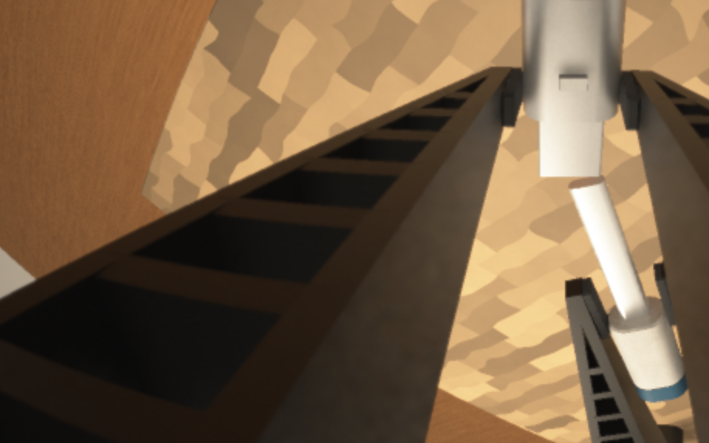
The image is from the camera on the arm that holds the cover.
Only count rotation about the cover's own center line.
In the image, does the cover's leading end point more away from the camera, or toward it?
away
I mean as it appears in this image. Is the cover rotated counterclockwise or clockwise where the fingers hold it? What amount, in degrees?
counterclockwise, 3 deg
